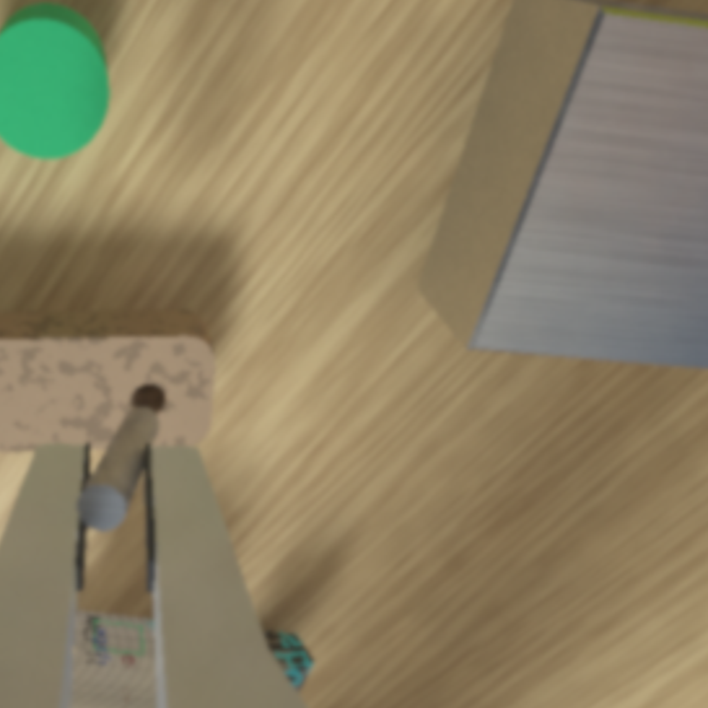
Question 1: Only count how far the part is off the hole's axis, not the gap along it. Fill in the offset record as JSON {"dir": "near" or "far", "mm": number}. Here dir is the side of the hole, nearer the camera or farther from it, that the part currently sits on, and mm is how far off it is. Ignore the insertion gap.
{"dir": "near", "mm": 4}
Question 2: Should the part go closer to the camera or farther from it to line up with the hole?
Farther
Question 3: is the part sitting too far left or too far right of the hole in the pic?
too far left
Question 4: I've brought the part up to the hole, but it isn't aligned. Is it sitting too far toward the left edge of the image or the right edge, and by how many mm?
The left edge, 2 mm
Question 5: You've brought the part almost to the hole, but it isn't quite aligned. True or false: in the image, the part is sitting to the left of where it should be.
True
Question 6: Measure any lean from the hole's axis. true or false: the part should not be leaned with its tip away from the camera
true
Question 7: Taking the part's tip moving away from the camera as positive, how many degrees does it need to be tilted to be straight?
-18°
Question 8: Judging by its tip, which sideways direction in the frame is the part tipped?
Right
